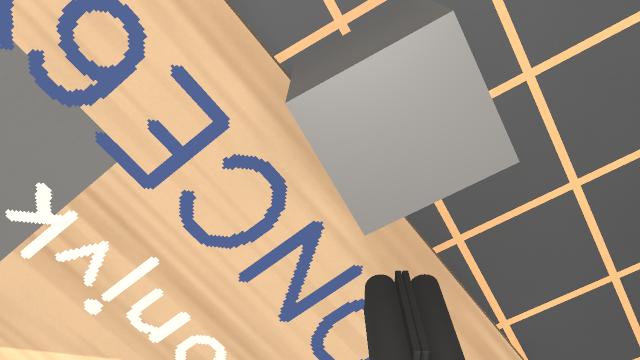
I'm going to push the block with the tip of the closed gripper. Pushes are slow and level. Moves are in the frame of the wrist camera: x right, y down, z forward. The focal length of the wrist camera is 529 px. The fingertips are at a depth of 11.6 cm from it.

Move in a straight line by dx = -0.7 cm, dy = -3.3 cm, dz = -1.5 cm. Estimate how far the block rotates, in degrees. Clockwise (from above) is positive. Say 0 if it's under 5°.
31
